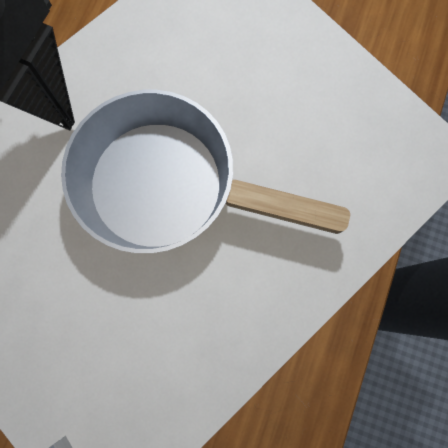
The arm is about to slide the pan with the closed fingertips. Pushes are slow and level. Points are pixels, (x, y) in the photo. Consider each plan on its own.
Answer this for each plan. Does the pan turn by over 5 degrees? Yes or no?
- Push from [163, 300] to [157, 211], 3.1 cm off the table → No
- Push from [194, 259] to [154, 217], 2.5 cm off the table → Yes
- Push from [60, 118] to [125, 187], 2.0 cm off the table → Yes
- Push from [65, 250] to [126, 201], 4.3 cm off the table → No
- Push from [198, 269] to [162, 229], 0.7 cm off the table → Yes
